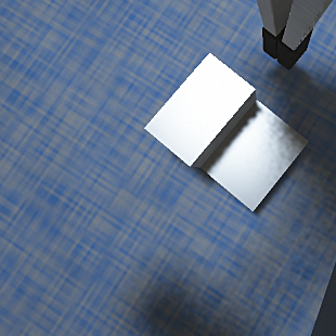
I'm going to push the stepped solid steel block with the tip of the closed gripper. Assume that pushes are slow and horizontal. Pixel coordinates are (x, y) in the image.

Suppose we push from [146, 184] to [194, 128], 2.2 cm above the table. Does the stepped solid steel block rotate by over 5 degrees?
Yes.
